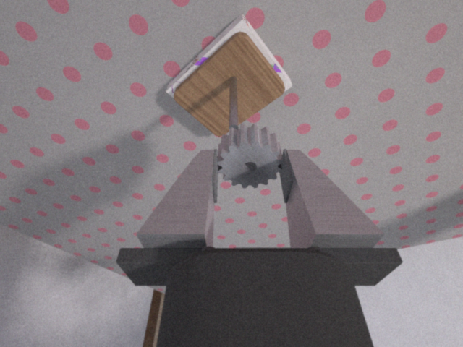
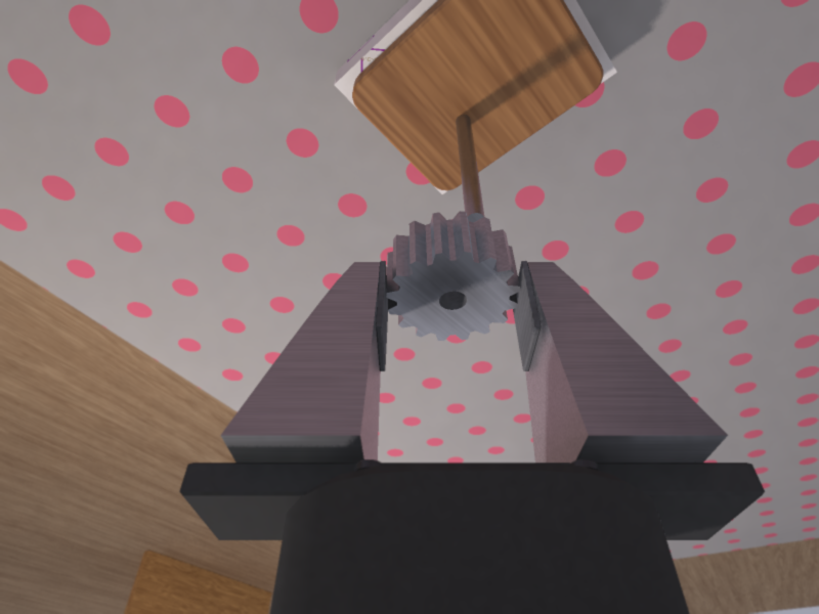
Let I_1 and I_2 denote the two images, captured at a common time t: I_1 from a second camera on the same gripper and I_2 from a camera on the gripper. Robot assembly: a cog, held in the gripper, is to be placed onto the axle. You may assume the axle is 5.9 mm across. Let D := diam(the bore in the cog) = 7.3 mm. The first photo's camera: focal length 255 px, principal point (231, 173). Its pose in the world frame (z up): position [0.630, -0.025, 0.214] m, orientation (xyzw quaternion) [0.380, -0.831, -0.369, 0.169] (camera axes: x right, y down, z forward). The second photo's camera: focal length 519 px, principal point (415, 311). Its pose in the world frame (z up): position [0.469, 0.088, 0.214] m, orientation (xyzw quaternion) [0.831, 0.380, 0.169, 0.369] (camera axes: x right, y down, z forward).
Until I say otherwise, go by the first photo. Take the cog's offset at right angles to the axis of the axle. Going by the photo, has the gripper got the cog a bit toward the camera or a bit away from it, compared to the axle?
A bit away from the camera, 0.8 mm.
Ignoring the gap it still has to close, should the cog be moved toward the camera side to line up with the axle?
Yes
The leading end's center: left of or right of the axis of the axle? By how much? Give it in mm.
8.6 mm right
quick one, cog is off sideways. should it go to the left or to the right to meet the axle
to the left
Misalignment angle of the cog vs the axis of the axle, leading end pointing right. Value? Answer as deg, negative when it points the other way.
1
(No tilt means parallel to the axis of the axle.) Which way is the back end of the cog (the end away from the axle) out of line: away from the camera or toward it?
Toward it
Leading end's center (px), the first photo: (249, 148)
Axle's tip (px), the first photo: (233, 128)
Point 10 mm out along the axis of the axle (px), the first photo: (233, 138)
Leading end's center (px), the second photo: (449, 260)
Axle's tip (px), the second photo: (475, 220)
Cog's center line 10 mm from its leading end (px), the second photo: (451, 286)
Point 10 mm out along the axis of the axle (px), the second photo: (478, 242)
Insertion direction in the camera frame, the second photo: [0.00, -0.74, 0.67]
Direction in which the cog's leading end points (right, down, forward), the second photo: [-0.02, -0.76, 0.64]
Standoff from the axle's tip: 18.1 mm
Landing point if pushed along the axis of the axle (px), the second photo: (446, 220)
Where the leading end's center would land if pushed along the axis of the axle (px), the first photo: (247, 128)
